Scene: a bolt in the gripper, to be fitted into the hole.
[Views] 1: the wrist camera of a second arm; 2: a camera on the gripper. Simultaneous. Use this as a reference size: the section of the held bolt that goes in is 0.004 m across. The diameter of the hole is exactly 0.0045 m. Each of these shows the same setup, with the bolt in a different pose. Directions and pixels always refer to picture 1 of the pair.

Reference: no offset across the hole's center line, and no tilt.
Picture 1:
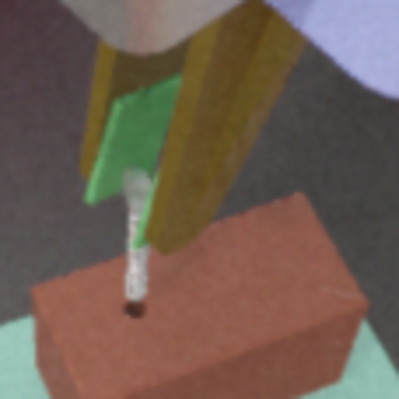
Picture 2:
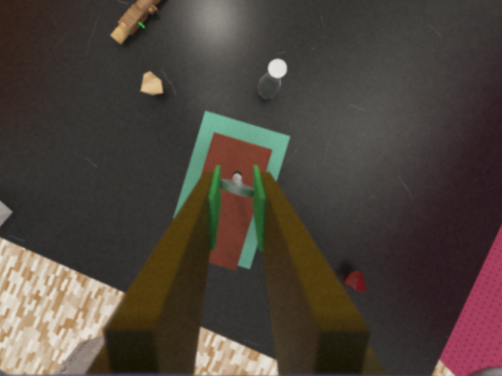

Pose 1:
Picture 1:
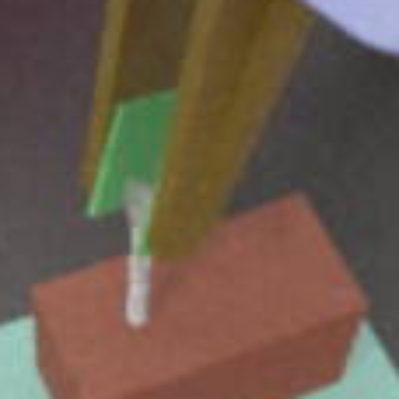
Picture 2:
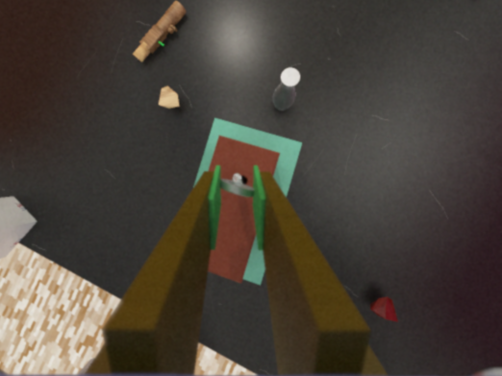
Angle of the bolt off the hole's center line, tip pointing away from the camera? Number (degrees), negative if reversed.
-7
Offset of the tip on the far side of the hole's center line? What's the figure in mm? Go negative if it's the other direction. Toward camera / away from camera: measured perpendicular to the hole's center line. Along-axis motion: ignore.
-3
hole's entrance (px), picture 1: [134, 308]
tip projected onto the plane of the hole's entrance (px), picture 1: [137, 320]
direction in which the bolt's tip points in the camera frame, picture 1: [-0.04, 0.58, 0.81]

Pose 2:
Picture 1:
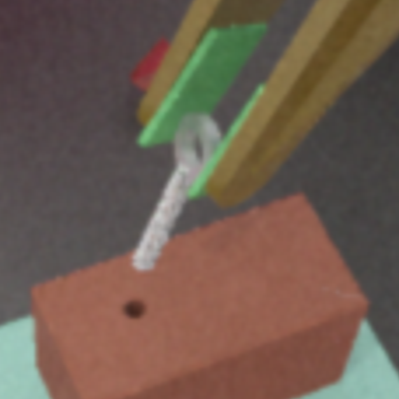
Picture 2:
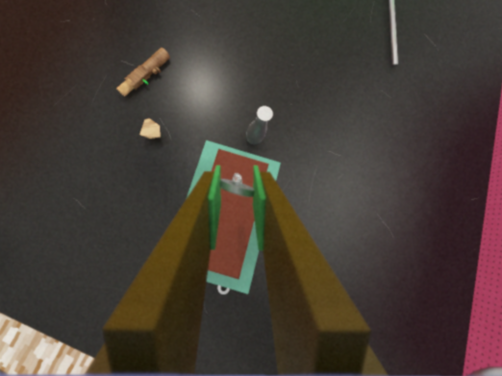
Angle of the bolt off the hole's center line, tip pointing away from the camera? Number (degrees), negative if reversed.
-7
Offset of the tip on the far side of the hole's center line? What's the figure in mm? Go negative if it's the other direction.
-3
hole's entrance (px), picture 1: [134, 308]
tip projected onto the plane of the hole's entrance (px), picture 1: [139, 320]
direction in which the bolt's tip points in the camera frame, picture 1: [-0.30, 0.55, 0.78]

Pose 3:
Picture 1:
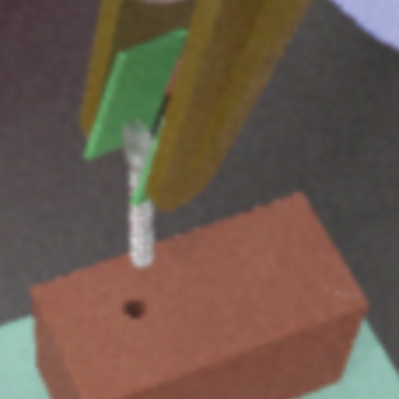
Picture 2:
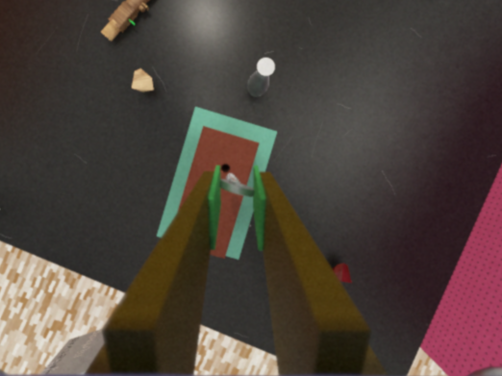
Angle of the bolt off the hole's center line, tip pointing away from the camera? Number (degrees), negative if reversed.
-3
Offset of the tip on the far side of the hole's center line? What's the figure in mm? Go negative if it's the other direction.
4
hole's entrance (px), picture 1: [134, 308]
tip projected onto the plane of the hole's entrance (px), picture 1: [139, 290]
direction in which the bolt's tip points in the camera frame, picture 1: [0.00, 0.52, 0.86]

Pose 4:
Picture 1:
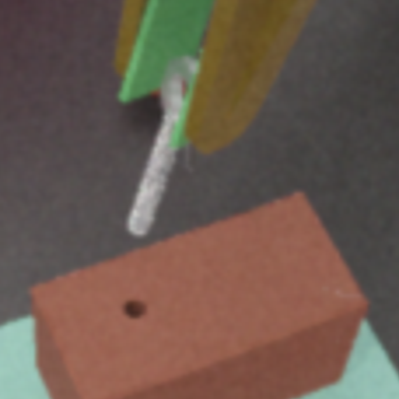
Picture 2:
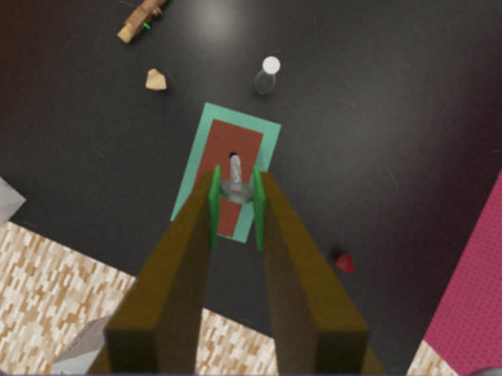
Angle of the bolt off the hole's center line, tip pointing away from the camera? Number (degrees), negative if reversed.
-13
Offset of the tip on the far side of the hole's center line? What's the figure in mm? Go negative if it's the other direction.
2
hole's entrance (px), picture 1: [134, 308]
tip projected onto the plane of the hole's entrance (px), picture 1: [133, 301]
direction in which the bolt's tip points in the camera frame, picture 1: [-0.25, 0.64, 0.73]
